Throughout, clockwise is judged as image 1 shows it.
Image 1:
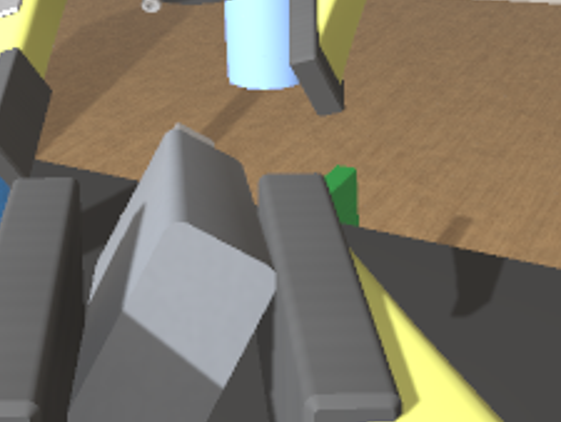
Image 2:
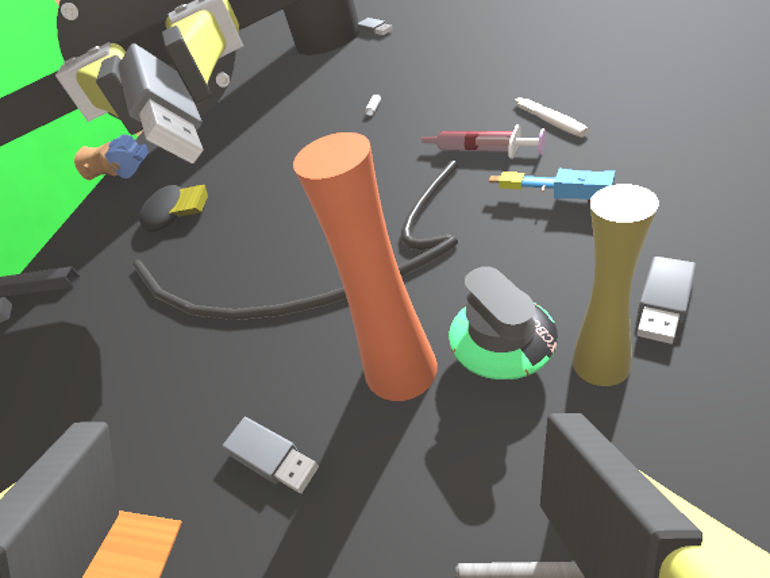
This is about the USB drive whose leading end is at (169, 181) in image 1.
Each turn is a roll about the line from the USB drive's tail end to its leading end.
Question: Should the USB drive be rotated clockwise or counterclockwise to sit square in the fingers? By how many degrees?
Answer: counterclockwise, 29°
